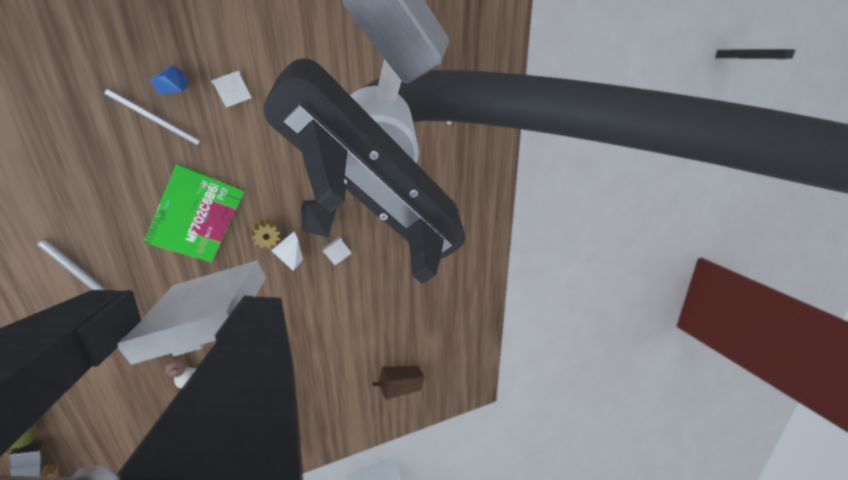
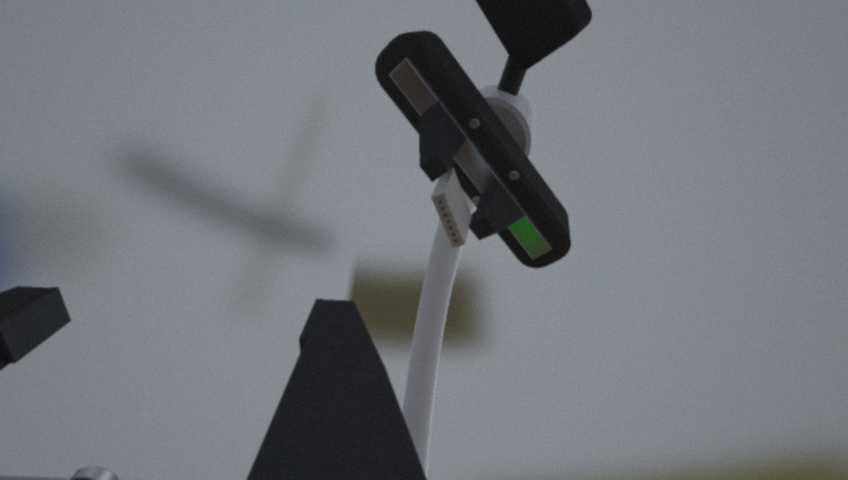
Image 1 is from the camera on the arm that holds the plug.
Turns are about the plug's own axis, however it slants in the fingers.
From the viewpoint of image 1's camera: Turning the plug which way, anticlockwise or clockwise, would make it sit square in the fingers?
Clockwise
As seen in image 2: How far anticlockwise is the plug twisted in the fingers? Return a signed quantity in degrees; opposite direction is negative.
-19
